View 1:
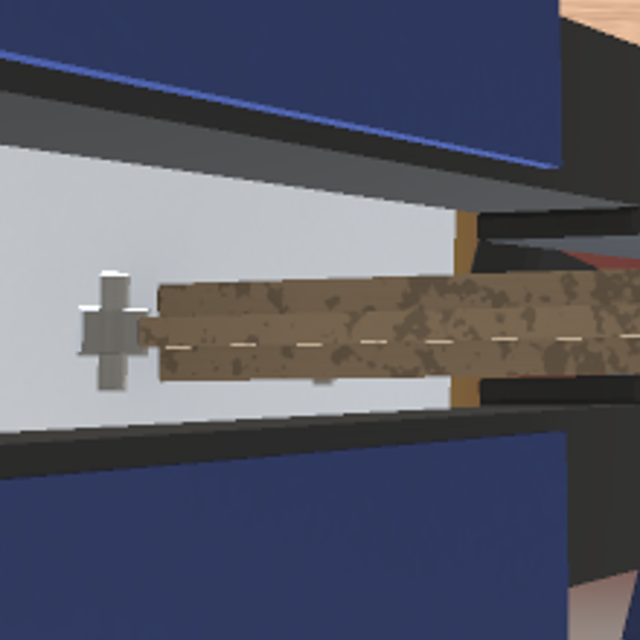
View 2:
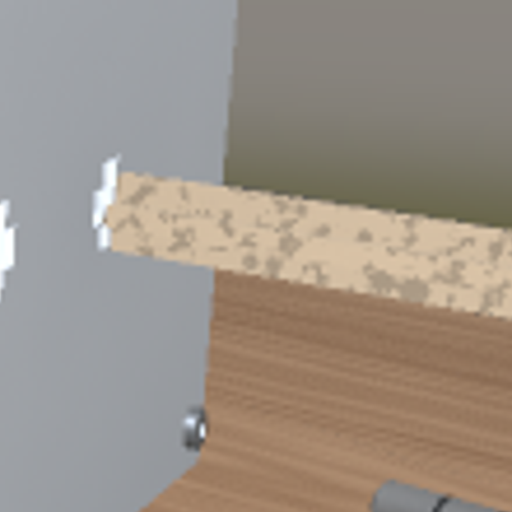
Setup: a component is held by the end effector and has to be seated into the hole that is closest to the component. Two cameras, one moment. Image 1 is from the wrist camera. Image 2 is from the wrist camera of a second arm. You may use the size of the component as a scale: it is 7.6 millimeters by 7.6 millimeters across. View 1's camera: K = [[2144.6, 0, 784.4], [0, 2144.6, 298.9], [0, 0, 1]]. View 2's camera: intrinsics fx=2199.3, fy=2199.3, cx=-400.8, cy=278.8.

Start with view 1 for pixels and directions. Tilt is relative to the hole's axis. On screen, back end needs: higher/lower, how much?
Lower, 3°

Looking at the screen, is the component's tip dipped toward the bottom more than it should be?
Yes

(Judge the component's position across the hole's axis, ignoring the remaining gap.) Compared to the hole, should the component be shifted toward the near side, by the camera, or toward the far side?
Toward the near side, 3.8 mm.

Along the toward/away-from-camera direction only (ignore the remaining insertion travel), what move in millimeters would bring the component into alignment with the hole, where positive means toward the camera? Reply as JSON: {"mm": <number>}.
{"mm": 3.8}
